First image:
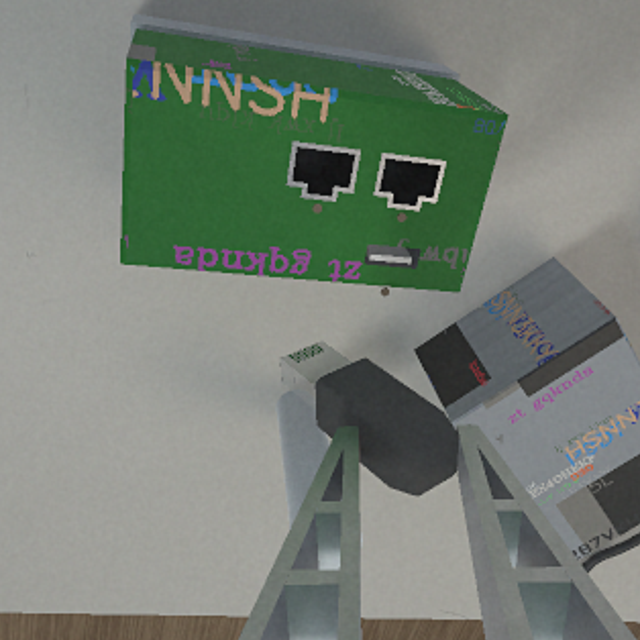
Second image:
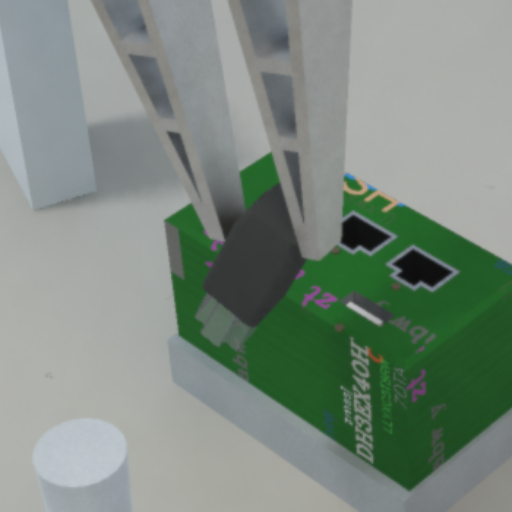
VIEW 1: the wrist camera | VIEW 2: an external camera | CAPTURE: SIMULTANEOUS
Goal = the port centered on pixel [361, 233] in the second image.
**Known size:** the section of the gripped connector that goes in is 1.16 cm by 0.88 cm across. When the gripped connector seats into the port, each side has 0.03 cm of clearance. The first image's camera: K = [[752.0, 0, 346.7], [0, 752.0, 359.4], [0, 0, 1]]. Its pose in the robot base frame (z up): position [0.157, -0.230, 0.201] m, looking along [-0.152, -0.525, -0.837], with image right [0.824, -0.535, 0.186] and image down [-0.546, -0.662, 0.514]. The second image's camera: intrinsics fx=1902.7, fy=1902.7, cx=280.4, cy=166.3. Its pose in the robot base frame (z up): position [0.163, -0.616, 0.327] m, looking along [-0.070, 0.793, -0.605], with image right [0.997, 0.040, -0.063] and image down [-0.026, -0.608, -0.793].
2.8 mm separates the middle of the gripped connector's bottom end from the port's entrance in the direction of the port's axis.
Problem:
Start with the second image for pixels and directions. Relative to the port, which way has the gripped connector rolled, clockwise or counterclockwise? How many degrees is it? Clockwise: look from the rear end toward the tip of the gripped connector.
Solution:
Counterclockwise, 11°

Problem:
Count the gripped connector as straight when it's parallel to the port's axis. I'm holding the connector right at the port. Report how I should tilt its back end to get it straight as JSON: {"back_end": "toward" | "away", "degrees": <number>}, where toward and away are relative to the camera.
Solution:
{"back_end": "away", "degrees": 19}

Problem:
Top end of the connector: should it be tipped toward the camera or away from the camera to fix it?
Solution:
away

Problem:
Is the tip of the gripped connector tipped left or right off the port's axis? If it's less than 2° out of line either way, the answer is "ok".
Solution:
Left

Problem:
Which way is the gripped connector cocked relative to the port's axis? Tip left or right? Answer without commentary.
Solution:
Left

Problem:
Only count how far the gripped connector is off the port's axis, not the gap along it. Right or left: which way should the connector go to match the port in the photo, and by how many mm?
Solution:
Right, 31.8 mm

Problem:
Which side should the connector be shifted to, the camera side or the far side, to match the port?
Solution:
The far side, 30.6 mm.

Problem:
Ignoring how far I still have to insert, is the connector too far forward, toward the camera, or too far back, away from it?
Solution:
It's too far forward.
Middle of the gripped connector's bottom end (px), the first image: (301, 360)
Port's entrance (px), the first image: (323, 167)
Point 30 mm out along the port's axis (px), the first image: (351, 220)
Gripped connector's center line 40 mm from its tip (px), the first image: (419, 451)
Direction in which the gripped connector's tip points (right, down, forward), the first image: [-0.61, -0.44, 0.66]
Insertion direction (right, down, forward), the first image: [-0.19, -0.51, 0.84]
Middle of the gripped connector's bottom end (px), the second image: (223, 325)
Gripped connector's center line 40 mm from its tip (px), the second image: (279, 227)
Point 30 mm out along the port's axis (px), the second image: (356, 126)
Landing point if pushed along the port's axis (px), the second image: (224, 334)
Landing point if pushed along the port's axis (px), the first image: (299, 354)

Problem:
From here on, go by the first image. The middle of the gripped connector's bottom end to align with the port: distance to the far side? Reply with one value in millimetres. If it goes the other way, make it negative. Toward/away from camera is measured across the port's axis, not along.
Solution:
-40.1

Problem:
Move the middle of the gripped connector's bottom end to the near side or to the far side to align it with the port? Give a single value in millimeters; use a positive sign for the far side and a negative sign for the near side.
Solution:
-40.1
